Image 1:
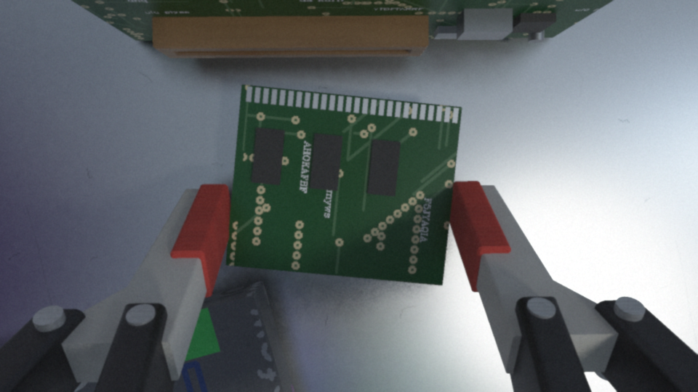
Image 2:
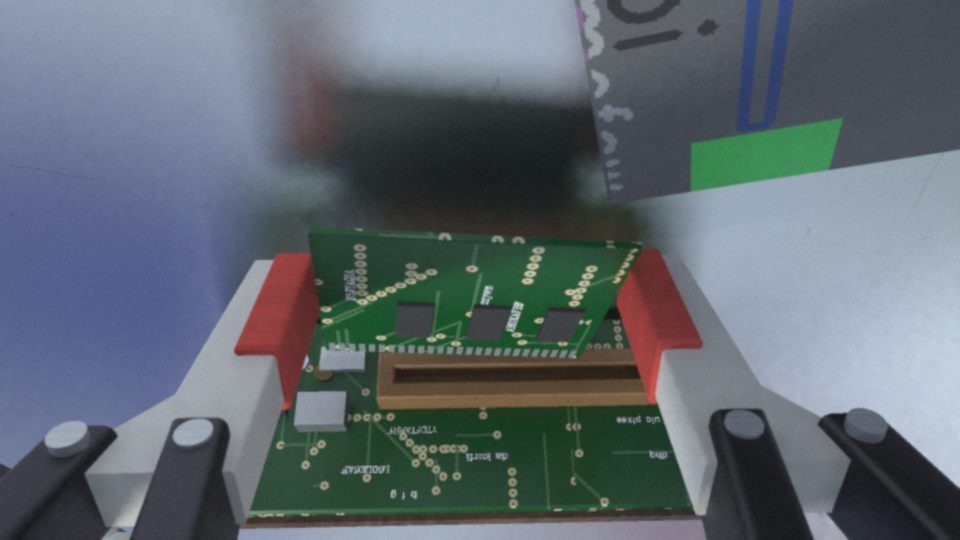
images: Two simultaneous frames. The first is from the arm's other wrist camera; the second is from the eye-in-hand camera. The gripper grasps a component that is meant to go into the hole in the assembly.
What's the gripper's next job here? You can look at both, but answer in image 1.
Tilt the component's tail end 6° right, pivoting on its leading end. Shift the component 14.0 mm left. Then slide it straight in.
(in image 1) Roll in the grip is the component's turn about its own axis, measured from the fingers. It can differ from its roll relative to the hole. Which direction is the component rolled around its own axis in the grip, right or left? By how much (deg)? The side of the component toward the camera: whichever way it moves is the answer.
0°
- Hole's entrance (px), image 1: (293, 52)
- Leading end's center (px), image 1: (352, 96)
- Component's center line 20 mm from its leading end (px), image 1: (344, 178)
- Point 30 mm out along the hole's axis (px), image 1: (295, 177)
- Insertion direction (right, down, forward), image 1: [-0.01, -1.00, -0.05]
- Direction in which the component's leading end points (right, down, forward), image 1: [0.10, -0.99, -0.05]
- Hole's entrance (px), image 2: (519, 372)
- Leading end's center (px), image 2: (455, 351)
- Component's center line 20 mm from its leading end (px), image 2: (464, 307)
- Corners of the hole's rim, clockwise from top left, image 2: (394, 366), (641, 362), (643, 377), (394, 381)
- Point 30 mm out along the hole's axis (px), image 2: (527, 311)
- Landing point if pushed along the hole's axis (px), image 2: (456, 370)
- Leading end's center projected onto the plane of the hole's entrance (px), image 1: (351, 52)
